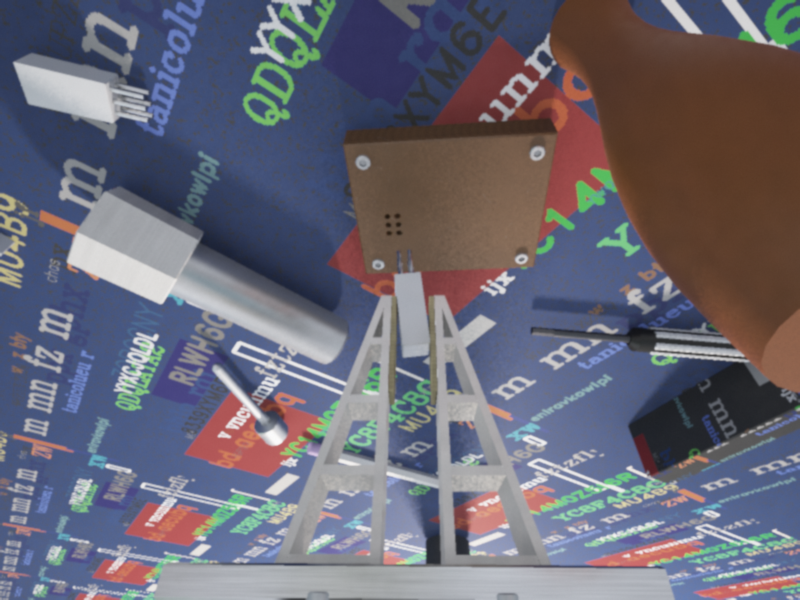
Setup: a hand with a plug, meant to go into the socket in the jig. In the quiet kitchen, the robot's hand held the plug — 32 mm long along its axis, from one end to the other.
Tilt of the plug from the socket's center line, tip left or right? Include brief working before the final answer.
Tip at (404, 256)
30 mm back along its center line: (415, 343)
If it were straight, that would be at (401, 324)
The difference has a component of 15.4 px right
At about 3.46 px/mm, that's 15.4 / 3.46 = 4.5 mm
Its tail end leans asin(4.5 / 30) = 9° that way, so its tip points left
Answer: left
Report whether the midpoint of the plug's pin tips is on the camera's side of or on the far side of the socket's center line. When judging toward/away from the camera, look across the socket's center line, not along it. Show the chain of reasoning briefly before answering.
Tip at (404, 256), socket at (393, 225)
Gap along the axis ≈ 14.8 mm
Pushed straight in, it lands at (404, 229)
Its miss has a component of 4.1 px away from the camera
Scale that way ≈ 2.37 px/mm
Offset = 4.1 / 2.37 = 1.7 mm
Answer: far side
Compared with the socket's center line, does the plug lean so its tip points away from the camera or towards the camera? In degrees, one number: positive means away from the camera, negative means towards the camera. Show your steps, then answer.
If it were straight, the plug would be seen about 39° from end-on
It's seen about 60° from end-on
Its tail end leans 60 - 39 = 21° away from the camera, so its tip points towards the camera
Answer: -21
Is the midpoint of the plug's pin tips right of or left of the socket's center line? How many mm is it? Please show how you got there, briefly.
Tip at (404, 256), socket at (393, 225)
Gap along the axis ≈ 14.8 mm
Pushed straight in, it lands at (404, 229)
Its miss has a component of 11.8 px right
Scale that way ≈ 2.86 px/mm
Offset = 11.8 / 2.86 = 4.1 mm
Answer: right, 4.1 mm
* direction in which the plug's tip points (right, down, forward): [-0.11, -0.90, 0.41]
